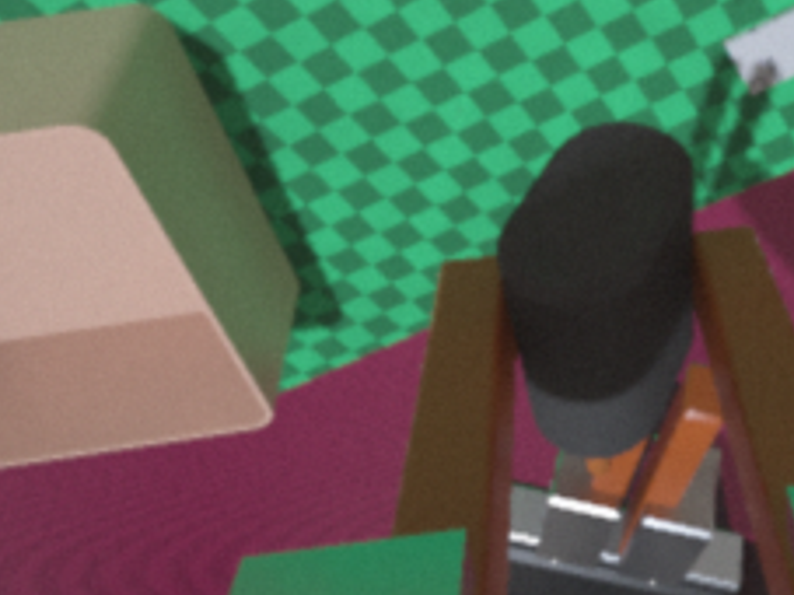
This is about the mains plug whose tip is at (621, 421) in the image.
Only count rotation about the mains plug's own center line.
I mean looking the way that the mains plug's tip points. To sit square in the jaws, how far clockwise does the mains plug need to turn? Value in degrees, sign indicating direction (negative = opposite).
-30
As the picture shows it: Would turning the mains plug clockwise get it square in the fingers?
no
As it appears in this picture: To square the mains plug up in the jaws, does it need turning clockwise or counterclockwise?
counterclockwise
